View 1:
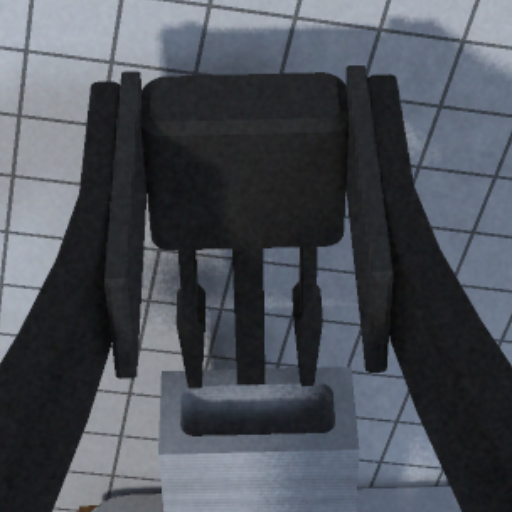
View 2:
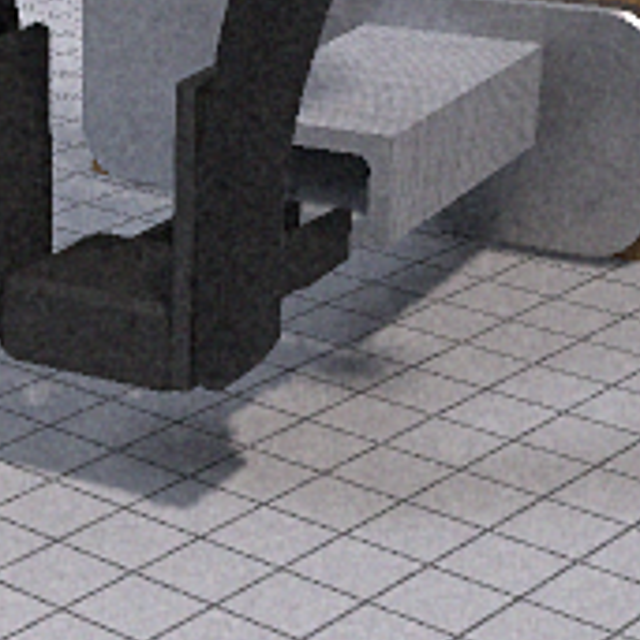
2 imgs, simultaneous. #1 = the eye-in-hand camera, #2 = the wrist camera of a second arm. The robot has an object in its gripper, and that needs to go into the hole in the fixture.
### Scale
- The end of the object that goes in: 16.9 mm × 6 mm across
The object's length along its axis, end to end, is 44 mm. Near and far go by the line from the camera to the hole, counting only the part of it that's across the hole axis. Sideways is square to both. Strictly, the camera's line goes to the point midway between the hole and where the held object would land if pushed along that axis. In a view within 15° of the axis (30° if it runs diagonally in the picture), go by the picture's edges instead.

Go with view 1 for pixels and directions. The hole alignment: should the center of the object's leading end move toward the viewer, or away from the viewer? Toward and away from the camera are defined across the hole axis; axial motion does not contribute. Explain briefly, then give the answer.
View 1: tip at (250,367), hole at (257,409)
View 2: tip at (287,223), hole at (292,177)
Let g be the gap along the axis, d the offset away from view 1's camera, and s the offset to the right in view 1
s ≈ -0.7 mm
In view 1 it looks 5.0 mm out along the axis: 0.62 g + 0.78 d = 5.0
In view 2 it looks 4.2 mm across the axis (down is positive): 0.81 d - 0.59 s = 4.2
Solving: g = 2.2 mm, d = 4.7 mm
Answer: toward
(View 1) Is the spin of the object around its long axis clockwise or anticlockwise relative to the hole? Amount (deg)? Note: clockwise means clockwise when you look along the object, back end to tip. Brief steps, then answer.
Across its tip, its midline runs from (188,369) to (313,366)
Matched to the hole, that would run from (188,369) to (313,366)
So it's rolled about 0°
Answer: 0°
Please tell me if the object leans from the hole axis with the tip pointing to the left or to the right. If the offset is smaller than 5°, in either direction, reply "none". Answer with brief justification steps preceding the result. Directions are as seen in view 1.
Tip at (250,367)
30 mm back along its center line: (246,194)
If it were straight, that would be at (245,186)
The difference has a component of 0.4 px to the right
At about 9.28 px/mm, that's 0.4 / 9.28 = 0.0 mm
Its back end leans asin(0.0 / 30) = 0° that way
Answer: none
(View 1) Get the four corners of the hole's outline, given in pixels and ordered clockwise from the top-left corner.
(181,386), (332,382), (336,432), (180,436)
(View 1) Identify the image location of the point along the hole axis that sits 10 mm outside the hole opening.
(256,354)
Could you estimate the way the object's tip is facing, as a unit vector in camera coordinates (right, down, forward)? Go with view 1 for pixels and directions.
[0.02, 0.74, 0.67]
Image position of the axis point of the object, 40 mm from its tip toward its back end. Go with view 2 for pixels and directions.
(104,324)
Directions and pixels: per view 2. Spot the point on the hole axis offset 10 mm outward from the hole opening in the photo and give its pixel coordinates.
(250,202)
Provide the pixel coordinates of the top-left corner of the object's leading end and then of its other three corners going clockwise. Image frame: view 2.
(227,187), (352,207), (349,260), (225,238)
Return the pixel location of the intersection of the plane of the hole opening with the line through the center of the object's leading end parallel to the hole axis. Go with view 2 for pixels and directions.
(296,217)
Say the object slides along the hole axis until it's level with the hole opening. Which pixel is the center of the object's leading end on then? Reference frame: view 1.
(251,379)
